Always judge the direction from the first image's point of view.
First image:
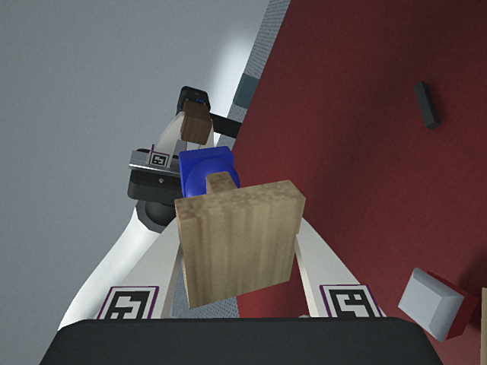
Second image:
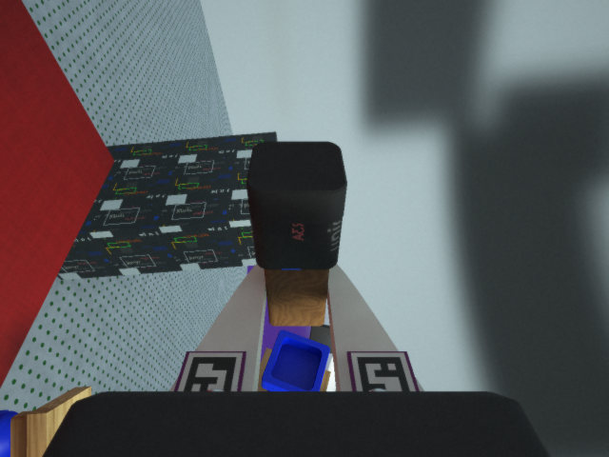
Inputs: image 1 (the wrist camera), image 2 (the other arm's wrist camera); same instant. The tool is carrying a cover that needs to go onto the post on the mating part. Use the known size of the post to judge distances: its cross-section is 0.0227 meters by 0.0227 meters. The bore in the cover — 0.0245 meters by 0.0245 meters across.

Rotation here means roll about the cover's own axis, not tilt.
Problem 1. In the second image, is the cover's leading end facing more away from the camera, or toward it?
Toward
